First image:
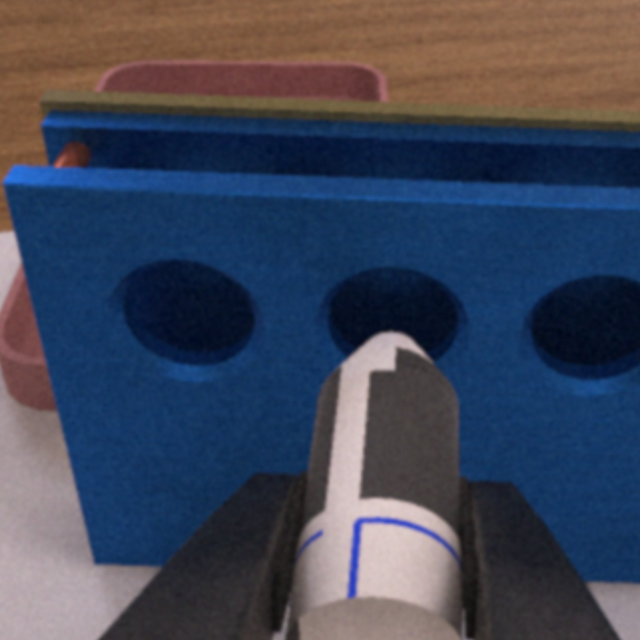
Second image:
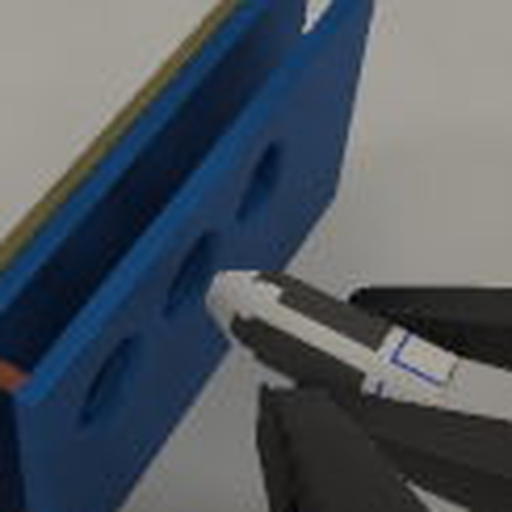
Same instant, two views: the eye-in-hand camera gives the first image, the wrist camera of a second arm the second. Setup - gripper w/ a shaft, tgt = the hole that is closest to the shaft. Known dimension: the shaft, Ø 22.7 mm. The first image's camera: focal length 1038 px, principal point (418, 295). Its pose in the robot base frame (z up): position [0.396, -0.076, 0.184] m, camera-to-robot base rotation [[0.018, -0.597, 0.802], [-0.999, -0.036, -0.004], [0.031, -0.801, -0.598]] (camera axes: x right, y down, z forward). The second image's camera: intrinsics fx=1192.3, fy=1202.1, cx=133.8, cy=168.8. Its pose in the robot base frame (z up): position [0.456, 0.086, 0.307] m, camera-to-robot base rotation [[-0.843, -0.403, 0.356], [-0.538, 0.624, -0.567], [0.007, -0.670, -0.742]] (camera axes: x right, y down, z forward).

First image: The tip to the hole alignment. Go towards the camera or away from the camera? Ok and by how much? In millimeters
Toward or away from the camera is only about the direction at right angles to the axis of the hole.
0.0 mm
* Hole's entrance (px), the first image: (392, 330)
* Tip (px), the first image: (391, 353)
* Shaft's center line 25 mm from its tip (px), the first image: (385, 458)
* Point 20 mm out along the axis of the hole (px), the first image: (387, 408)
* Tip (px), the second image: (214, 289)
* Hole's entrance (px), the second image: (192, 278)
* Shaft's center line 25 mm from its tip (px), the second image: (305, 335)
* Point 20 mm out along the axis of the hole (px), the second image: (263, 314)
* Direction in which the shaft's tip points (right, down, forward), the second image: [-0.84, -0.40, 0.36]
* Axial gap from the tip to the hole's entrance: 6.3 mm
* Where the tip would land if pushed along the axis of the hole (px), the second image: (192, 277)
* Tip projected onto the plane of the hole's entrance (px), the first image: (392, 330)
